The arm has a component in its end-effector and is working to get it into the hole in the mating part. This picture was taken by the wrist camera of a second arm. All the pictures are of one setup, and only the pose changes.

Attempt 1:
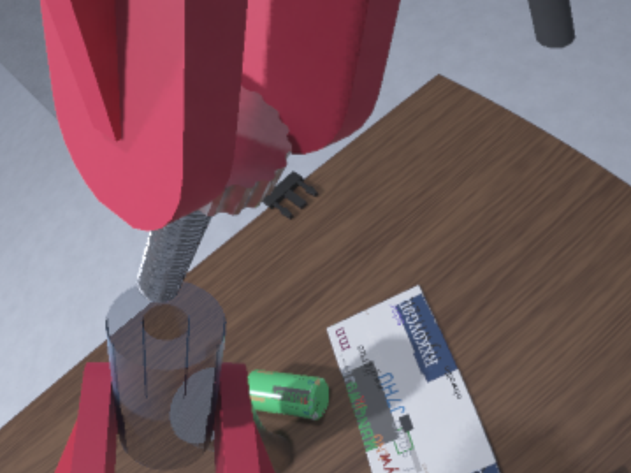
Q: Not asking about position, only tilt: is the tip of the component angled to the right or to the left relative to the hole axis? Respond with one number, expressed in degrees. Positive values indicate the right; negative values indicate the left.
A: -11
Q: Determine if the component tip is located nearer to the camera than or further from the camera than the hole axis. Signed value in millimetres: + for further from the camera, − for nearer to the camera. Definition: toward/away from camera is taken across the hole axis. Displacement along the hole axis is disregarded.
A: -4

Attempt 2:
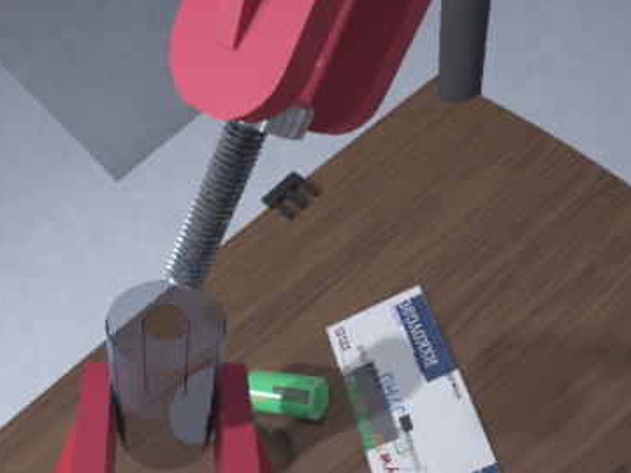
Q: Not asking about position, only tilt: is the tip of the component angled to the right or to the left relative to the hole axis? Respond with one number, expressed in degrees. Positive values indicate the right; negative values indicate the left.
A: -18
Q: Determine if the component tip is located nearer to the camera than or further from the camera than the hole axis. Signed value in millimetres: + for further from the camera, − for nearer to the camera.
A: 2

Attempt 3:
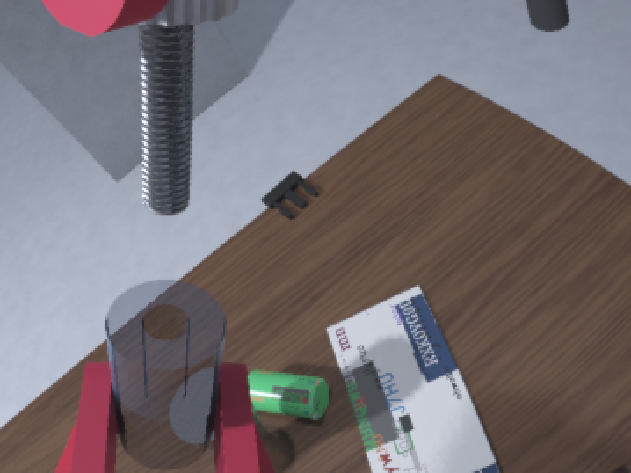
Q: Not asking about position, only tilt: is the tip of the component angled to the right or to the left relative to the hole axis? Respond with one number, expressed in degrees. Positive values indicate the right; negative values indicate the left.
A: 0
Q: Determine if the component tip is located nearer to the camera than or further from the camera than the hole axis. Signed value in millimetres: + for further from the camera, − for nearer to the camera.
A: 0
